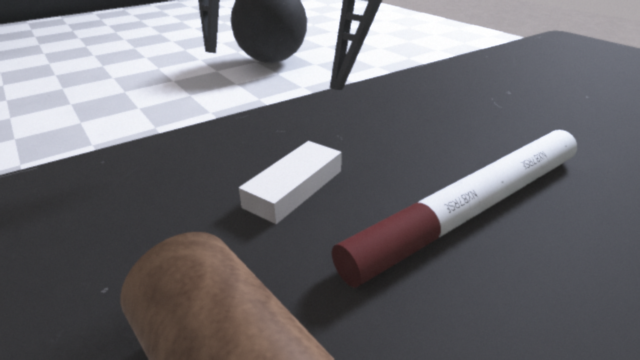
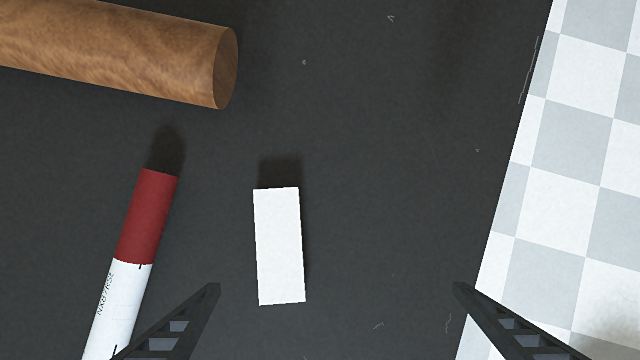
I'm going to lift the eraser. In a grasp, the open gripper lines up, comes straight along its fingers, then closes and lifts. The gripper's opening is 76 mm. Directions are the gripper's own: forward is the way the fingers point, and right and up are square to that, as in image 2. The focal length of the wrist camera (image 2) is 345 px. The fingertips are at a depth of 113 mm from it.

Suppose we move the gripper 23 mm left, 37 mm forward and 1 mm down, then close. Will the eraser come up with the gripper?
No

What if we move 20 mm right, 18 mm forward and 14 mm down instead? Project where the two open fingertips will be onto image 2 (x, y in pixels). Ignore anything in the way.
(287, 298) and (481, 297)

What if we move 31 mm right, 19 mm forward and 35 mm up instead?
(317, 174) and (521, 175)
